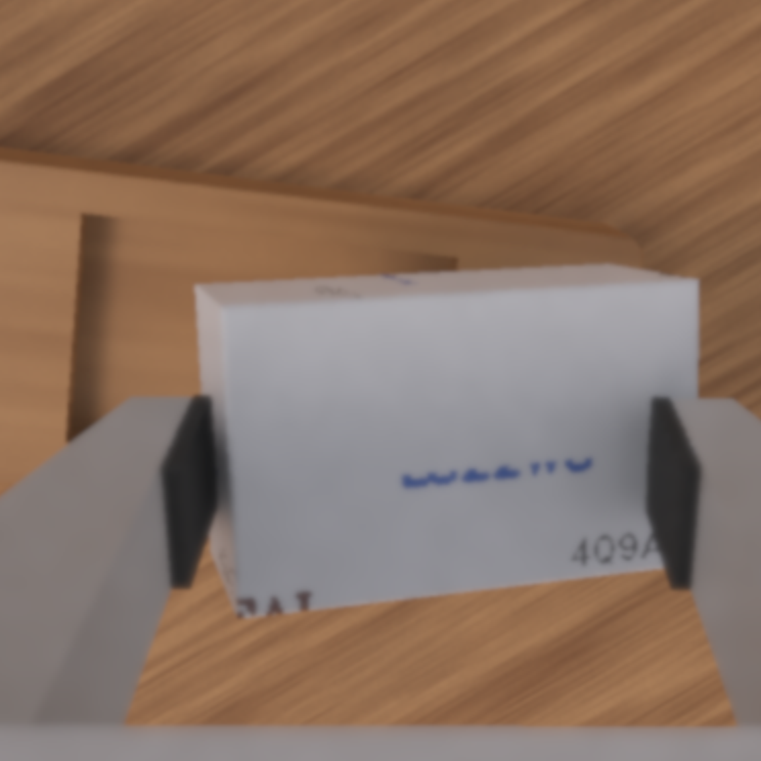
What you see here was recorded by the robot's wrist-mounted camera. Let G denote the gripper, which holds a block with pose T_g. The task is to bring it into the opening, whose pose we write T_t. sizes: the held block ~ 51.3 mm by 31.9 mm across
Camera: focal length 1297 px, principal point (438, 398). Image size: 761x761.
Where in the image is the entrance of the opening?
(262, 349)
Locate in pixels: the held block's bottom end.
(414, 404)
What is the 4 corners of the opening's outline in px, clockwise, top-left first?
(81, 212), (458, 257), (426, 474), (65, 442)
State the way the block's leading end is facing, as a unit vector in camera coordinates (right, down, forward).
[-0.28, -0.17, 0.95]
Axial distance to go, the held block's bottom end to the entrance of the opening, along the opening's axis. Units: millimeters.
Can't tell exactly from nearly end-on: about 19 to 38 mm. A side view would settle it.
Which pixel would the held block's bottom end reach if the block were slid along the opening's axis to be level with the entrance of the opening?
(389, 346)
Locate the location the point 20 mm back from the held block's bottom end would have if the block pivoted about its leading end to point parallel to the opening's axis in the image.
(436, 456)
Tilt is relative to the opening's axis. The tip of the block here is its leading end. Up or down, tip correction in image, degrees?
Up 6°
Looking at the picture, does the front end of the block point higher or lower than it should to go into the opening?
lower
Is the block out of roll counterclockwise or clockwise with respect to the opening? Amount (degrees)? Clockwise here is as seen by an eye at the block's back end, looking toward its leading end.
counterclockwise, 8 degrees
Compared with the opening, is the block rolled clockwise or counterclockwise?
counterclockwise
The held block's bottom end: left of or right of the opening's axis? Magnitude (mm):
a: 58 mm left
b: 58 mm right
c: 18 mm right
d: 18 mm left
c
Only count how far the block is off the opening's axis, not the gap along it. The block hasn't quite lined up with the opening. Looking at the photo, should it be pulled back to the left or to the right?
It should be pulled back to the left.
